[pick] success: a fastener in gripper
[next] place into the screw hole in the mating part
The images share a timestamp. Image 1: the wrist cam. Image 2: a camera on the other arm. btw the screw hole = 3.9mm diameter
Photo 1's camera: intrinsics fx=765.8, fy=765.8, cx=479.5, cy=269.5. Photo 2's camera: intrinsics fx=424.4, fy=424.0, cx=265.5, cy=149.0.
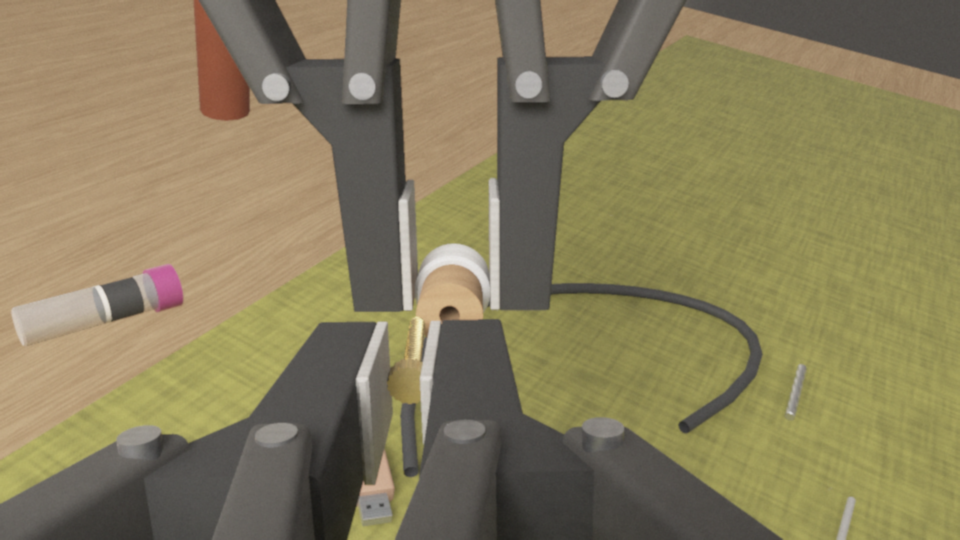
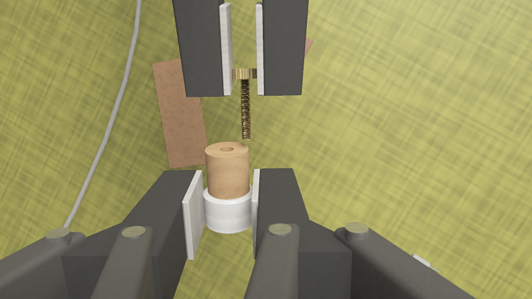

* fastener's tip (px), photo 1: (417, 323)
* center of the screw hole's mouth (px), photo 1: (449, 315)
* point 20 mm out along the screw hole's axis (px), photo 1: (444, 357)
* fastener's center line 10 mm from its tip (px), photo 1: (413, 352)
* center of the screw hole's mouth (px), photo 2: (226, 149)
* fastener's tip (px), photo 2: (246, 139)
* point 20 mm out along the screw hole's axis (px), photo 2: (223, 80)
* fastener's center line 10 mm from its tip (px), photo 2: (245, 104)
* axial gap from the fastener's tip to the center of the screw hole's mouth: 2.8 mm
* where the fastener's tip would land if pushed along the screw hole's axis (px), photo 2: (246, 148)
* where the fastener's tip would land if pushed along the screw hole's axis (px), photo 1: (418, 318)

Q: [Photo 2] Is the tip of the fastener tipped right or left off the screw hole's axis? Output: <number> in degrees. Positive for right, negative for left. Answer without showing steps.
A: -1

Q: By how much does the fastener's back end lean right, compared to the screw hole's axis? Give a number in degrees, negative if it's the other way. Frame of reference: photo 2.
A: 1

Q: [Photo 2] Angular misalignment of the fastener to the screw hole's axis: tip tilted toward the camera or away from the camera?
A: toward

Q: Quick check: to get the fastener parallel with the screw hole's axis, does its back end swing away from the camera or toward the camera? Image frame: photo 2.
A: toward
